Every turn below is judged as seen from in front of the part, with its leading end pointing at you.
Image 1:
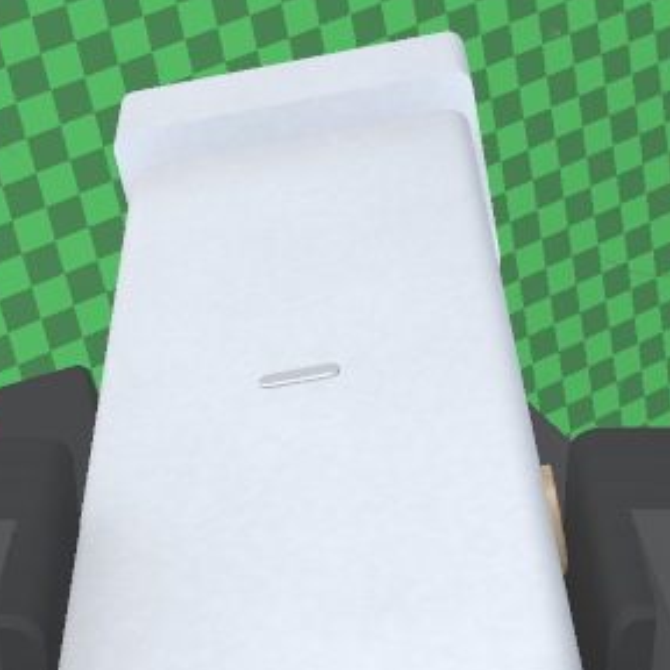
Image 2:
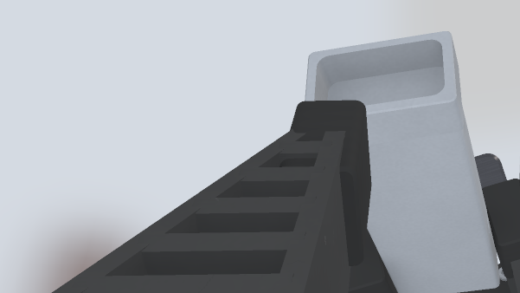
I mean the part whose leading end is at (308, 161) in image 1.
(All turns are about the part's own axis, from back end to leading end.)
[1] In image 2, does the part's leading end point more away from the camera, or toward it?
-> toward
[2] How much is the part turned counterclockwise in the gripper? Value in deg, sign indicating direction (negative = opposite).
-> -10.3
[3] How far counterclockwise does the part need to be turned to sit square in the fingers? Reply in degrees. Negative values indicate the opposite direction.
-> 10.3
